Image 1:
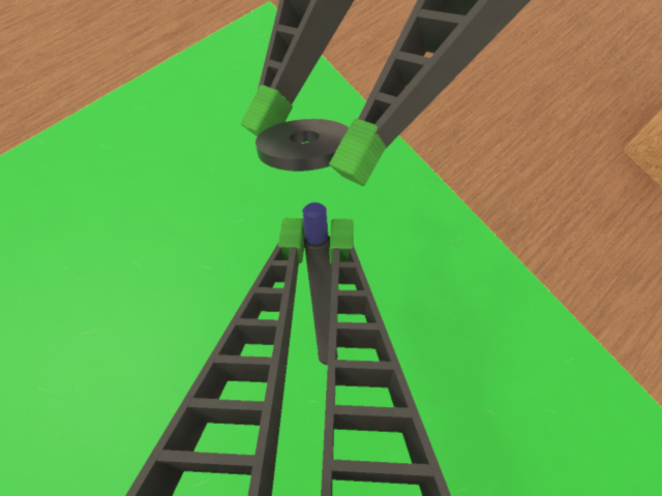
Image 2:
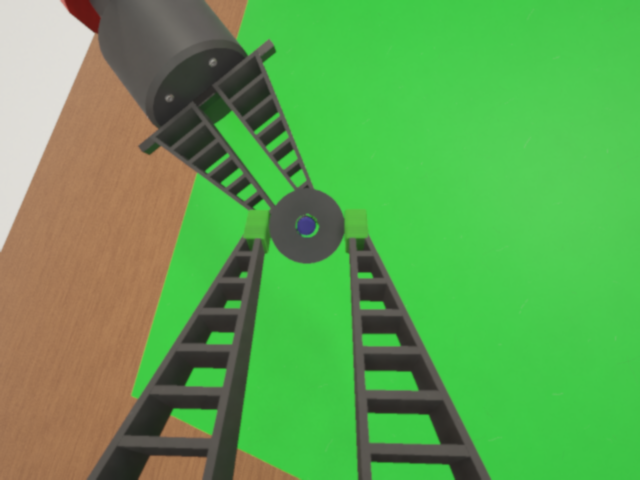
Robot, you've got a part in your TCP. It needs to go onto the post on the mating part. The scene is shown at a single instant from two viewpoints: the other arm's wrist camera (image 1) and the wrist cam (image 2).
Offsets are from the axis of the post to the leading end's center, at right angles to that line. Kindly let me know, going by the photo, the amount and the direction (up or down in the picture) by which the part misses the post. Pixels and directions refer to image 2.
Up, 1 mm
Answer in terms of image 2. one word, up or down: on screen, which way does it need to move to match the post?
down
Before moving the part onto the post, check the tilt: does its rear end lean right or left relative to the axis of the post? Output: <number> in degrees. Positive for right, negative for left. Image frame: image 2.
0.0
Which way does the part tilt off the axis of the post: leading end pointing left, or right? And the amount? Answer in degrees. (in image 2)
0.0°
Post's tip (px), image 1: [314, 206]
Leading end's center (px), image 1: [305, 148]
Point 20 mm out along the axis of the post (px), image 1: [310, 165]
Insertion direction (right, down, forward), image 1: [0.05, 0.77, 0.64]
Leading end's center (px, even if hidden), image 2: [307, 225]
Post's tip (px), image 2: [306, 226]
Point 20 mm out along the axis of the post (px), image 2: [306, 228]
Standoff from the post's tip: 28 mm
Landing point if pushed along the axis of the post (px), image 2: [306, 224]
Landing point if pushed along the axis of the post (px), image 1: [311, 208]
